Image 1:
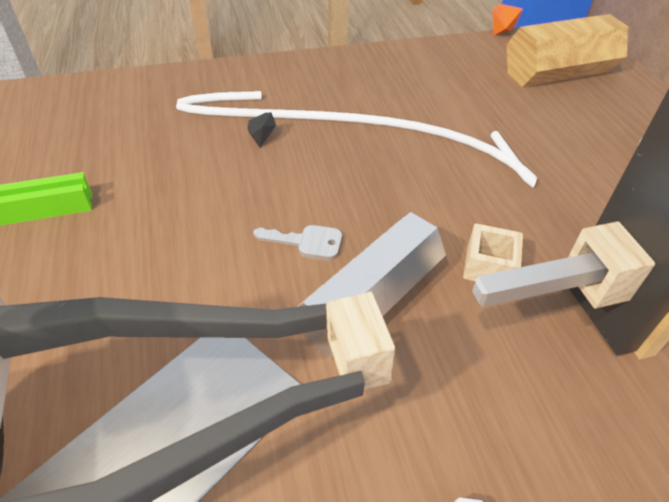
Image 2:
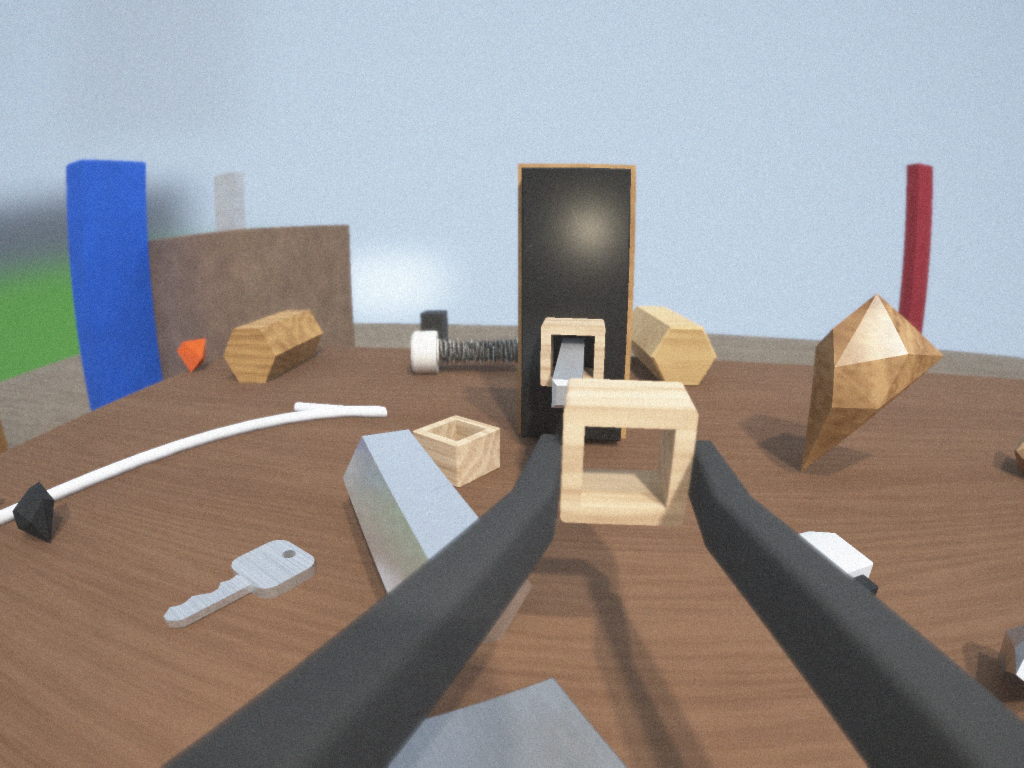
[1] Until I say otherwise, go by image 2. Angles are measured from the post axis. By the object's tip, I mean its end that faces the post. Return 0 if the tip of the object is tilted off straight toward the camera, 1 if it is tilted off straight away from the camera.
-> 0
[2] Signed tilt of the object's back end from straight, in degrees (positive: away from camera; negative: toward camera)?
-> +2.0°
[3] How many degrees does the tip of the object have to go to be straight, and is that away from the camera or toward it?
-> 2.0°, away from the camera
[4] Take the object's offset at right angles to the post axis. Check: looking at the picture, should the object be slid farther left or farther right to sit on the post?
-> Farther left
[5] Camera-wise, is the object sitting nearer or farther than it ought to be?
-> nearer
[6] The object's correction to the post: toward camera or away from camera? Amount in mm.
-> Away from camera, 5.0 mm.
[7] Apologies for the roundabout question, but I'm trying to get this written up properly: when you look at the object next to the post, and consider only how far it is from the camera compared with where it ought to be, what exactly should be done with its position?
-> Move it farther from the camera
